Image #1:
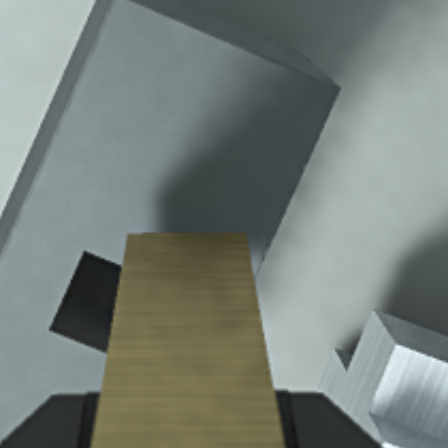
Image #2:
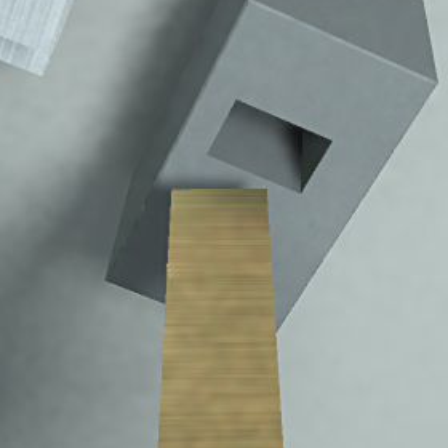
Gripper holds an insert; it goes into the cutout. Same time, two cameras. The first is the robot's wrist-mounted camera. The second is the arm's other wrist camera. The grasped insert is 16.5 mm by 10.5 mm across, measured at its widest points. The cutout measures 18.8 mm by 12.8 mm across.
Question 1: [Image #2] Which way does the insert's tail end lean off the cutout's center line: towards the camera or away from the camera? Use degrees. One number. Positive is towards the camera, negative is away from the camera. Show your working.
If it were straight, the insert would be seen about 36° from end-on
It's seen about 38° from end-on
Its tail end leans 38 - 36 = 2° away from the camera, so its leading end points towards the camera
So: -2
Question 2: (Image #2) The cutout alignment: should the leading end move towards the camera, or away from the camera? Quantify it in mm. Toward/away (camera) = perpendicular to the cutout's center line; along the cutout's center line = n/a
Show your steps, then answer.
Image #2: leading end at (219, 213), cutout at (269, 147)
Image #1: leading end at (186, 269), cutout at (125, 314)
Let g be the gap along the axis, d the offset away from image #2's camera, and s the offset to the right in image #2
s ≈ -7.5 mm
In image #2 it looks 12.1 mm out along the axis: 0.53 g + 0.84 d + 0.03 s = 12.1
In image #1 it looks -4.8 mm out along the axis: 0.32 g - 0.93 d - 0.19 s = -4.8
Solving: g = 8.2 mm, d = 9.5 mm
So: Towards, 9.5 mm
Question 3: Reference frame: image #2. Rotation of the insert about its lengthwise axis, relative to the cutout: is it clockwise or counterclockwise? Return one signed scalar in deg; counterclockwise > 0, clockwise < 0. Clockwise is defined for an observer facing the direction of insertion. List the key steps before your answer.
Across its leading end, its midline runs from (172, 213) to (266, 212)
Matched to the cutout, that would run from (176, 197) to (261, 227)
So it's rolled about 24° counterclockwise
So: 24
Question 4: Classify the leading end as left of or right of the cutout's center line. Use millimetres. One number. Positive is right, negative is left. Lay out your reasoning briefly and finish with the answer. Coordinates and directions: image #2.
Leading end at (219, 213), cutout at (269, 147)
Gap along the axis ≈ 8.2 mm
Pushed straight in, it lands at (223, 186)
Its miss has a component of 41.8 px left
Scale that way ≈ 5.55 px/mm
Offset = 41.8 / 5.55 = 7.5 mm
So: -7.5
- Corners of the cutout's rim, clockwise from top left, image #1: (83, 250), (202, 298), (167, 377), (48, 330)
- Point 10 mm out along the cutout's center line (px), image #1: (128, 337)
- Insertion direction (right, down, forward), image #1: [-0.09, -0.09, 0.99]
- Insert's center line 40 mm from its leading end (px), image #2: (220, 379)
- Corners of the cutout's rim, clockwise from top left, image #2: (236, 99), (333, 140), (300, 194), (206, 154)
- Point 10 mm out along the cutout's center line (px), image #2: (266, 179)
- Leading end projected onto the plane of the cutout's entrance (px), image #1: (182, 253)
